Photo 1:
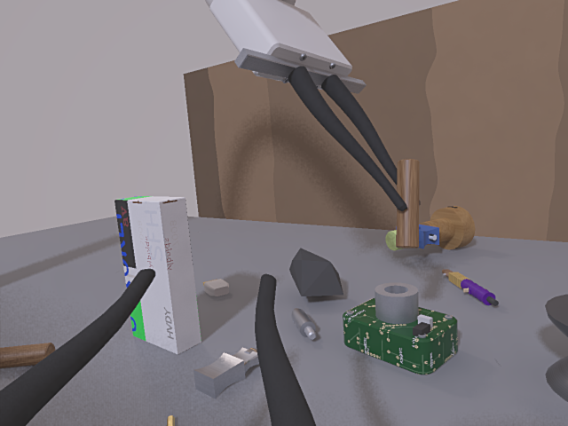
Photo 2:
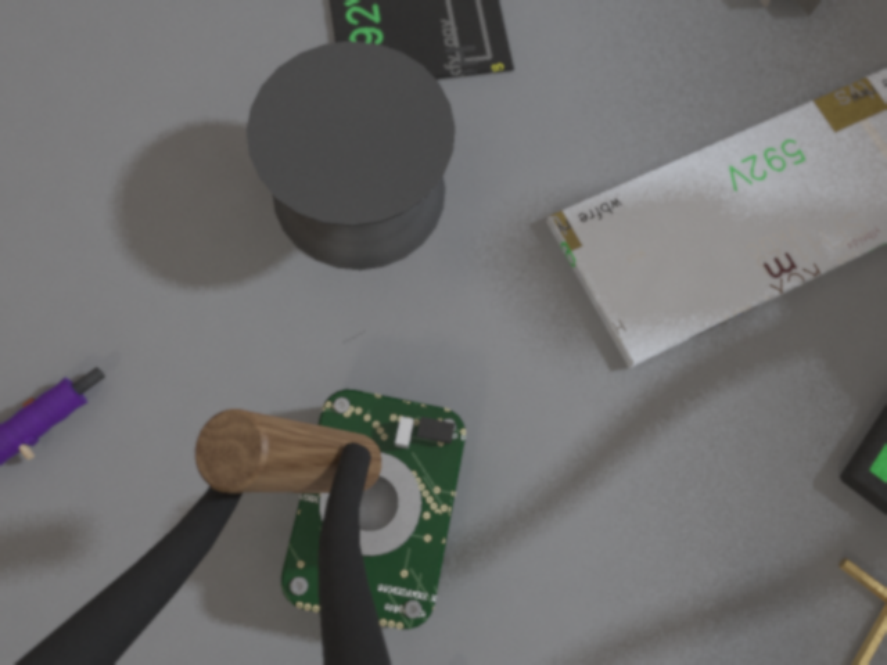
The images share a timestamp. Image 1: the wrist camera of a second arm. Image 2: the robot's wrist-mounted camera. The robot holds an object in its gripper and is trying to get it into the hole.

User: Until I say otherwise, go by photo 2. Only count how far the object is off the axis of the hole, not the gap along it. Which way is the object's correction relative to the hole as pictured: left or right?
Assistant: Right

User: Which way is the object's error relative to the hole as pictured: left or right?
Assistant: Left

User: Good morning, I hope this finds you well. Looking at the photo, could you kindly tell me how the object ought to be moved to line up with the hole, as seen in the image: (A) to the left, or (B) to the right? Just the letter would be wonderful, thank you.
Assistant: B

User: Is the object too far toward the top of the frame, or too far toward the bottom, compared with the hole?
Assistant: Too far toward the top

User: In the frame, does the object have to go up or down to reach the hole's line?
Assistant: It has to go down in the frame.

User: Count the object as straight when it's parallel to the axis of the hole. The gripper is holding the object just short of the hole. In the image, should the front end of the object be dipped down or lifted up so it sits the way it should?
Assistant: down

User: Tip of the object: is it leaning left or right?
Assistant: Right.

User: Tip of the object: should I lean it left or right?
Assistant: Left.
